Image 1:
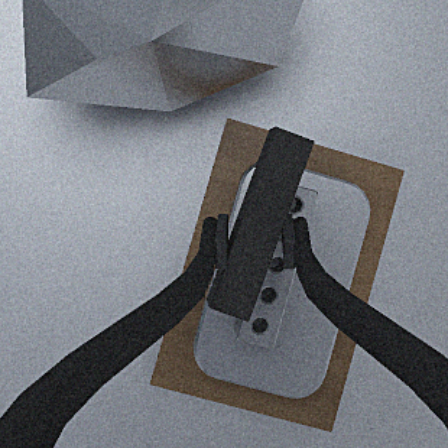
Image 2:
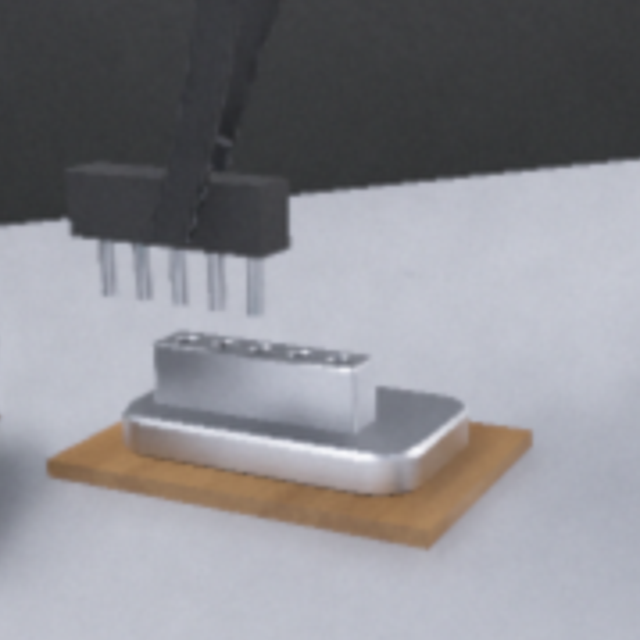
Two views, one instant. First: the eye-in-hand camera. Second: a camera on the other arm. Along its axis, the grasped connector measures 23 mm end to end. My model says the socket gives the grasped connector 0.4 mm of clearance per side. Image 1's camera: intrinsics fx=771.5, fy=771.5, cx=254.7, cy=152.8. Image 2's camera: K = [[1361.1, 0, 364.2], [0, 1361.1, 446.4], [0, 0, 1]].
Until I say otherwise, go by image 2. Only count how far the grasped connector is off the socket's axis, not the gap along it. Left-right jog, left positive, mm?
-14.3 mm
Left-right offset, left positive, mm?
14.3 mm
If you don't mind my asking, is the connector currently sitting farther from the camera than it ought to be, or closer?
closer
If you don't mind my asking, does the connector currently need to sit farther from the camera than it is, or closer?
farther
